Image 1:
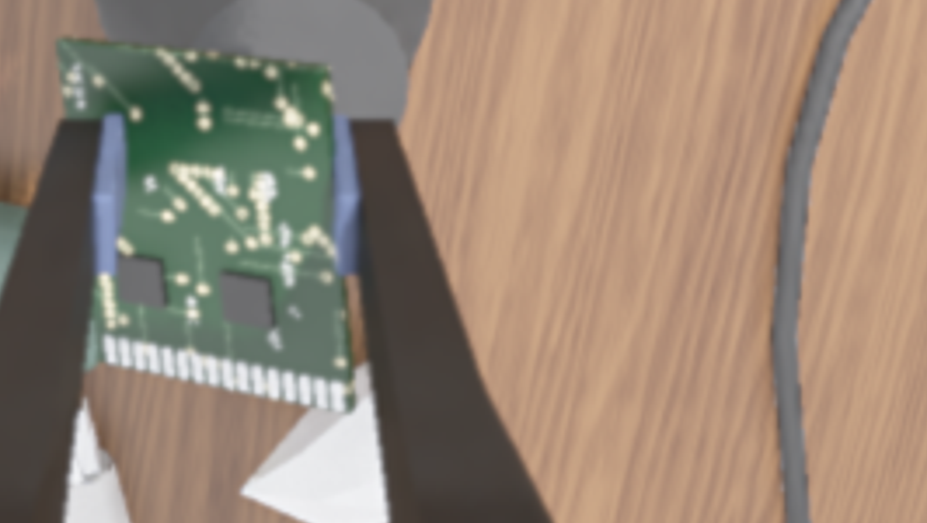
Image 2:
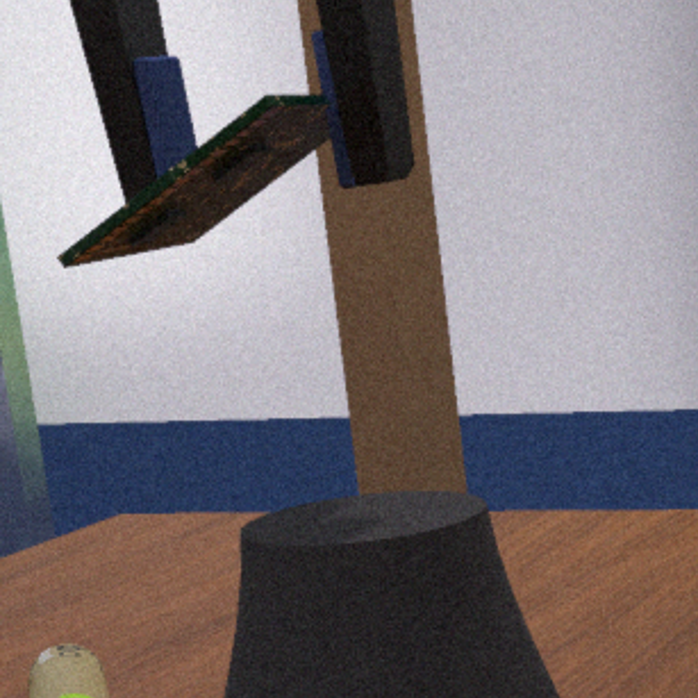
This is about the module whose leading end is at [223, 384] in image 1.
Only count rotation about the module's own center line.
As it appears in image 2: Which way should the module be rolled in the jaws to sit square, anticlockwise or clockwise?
Clockwise
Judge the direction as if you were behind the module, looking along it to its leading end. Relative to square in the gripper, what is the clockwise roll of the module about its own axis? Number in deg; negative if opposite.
28
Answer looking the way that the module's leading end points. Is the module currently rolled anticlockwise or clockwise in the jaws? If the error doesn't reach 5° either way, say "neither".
Clockwise
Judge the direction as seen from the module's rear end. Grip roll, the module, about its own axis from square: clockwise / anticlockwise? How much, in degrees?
28° clockwise
